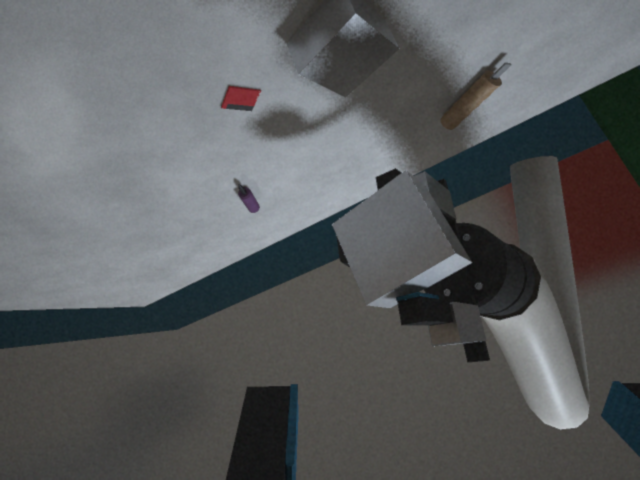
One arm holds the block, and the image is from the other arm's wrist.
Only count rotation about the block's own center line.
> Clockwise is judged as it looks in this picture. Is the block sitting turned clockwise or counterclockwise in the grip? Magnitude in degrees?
17° counterclockwise
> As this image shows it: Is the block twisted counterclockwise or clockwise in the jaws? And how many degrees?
17° counterclockwise
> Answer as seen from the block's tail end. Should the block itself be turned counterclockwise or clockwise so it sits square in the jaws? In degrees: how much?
17° counterclockwise
